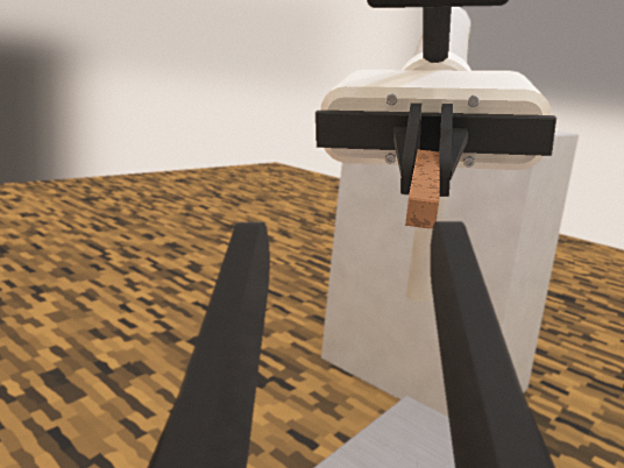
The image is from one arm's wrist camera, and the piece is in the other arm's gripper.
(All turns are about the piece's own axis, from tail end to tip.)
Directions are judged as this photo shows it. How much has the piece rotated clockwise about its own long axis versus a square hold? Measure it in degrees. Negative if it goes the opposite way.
+5

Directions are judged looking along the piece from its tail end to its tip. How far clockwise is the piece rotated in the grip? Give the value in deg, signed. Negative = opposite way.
-5

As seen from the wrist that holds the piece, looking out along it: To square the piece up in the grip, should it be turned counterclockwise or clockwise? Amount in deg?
clockwise, 5°

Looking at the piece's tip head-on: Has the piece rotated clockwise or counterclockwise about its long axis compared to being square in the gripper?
clockwise
